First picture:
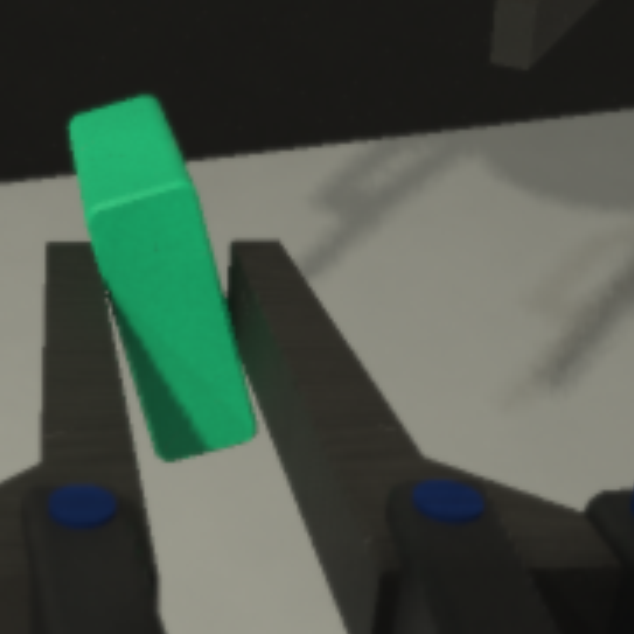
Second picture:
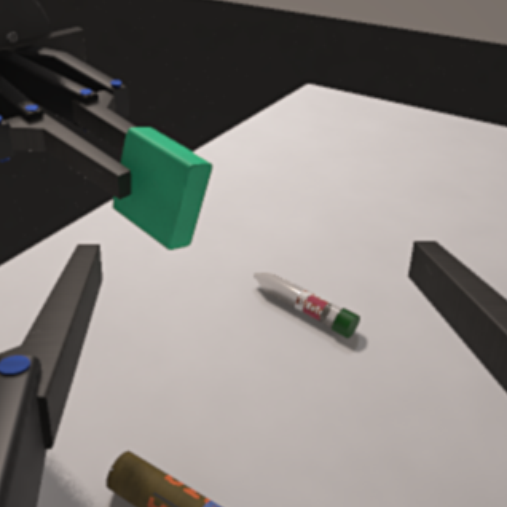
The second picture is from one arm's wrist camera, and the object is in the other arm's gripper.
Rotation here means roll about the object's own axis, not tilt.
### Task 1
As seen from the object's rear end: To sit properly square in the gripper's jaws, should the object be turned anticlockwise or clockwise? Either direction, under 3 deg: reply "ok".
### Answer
clockwise
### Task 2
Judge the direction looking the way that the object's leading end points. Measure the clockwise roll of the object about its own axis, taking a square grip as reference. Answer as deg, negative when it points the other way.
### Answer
-17
